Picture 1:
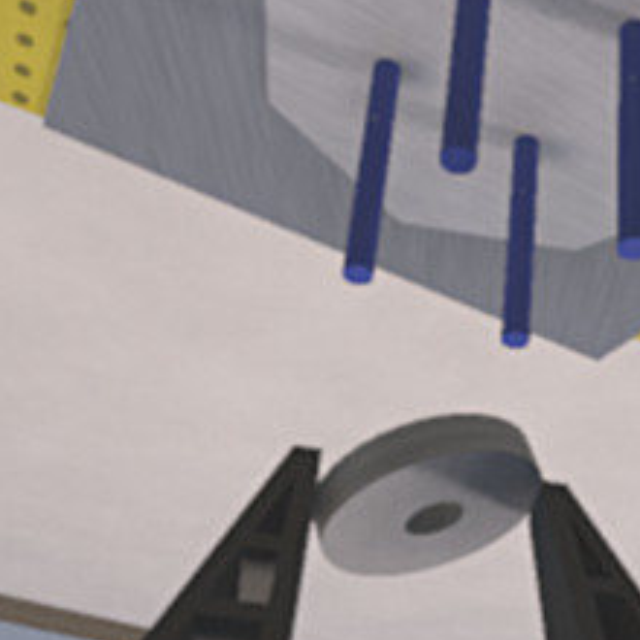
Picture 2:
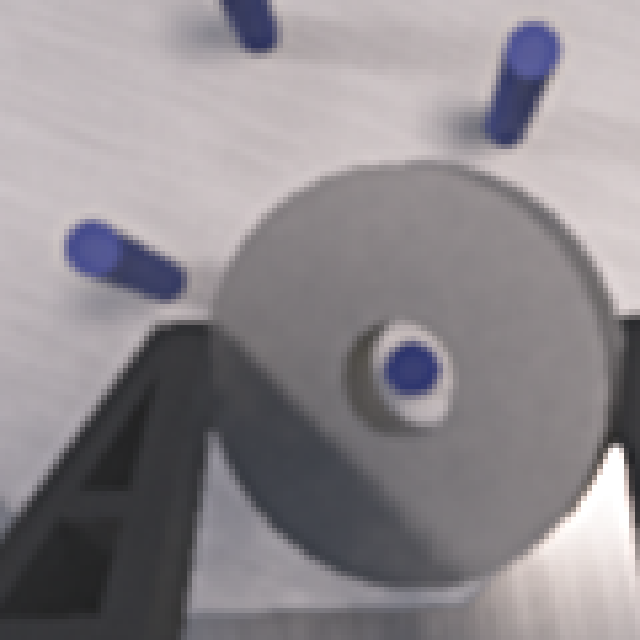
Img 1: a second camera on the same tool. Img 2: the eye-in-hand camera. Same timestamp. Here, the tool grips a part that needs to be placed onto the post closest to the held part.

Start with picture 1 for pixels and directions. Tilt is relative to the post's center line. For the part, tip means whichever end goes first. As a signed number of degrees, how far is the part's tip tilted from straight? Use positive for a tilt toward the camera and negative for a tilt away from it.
-7.2°

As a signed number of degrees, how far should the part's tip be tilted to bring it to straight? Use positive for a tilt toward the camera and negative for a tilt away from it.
+7.2°

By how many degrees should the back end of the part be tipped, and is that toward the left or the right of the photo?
21.9°, toward the left.

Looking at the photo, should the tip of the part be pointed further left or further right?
It should be pointed further right.

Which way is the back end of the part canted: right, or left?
It's canted right.

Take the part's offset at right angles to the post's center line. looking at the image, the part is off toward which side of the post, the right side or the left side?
the left side

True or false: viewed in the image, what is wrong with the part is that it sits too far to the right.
False

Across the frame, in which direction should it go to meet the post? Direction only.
right
